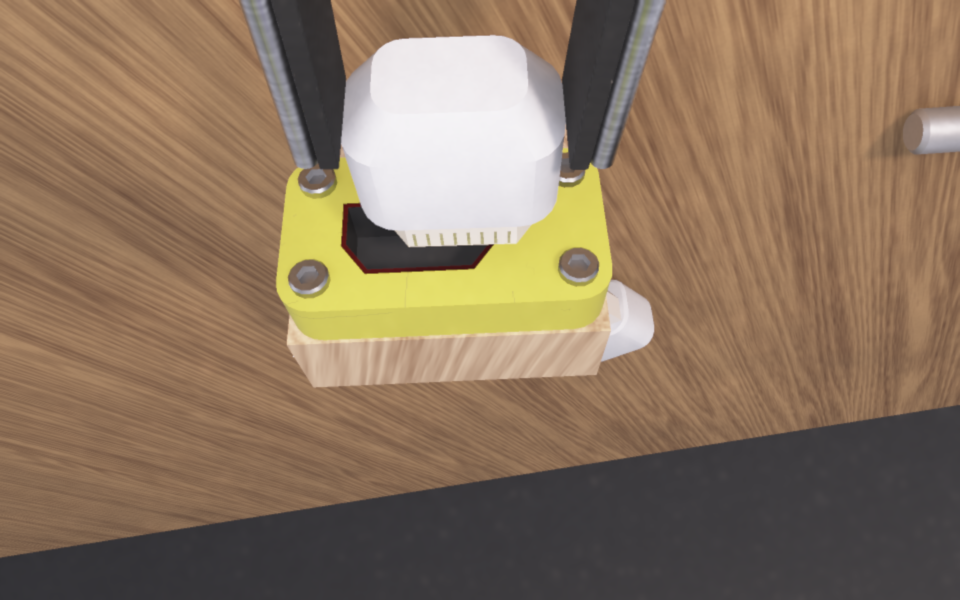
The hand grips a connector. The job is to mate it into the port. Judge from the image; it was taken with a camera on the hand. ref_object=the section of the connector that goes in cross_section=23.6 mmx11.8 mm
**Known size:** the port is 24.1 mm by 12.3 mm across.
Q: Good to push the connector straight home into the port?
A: No. Tilt the connector's tail end 3 deg farther from the camera, pivoting on its leading end. Shift the connector 7.3 mm left and 1.0 mm farther from the camera. Then push it straight in.
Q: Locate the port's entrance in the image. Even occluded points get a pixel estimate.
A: (419, 235)
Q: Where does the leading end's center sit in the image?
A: (462, 213)
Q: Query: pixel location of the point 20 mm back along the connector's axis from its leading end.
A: (454, 131)
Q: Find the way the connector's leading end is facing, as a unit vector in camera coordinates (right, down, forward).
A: [0.03, 0.43, 0.90]
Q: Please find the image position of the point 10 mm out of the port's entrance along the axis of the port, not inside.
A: (413, 199)
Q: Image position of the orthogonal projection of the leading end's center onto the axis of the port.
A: (415, 213)
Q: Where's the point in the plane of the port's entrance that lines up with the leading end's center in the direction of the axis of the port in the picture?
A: (463, 234)
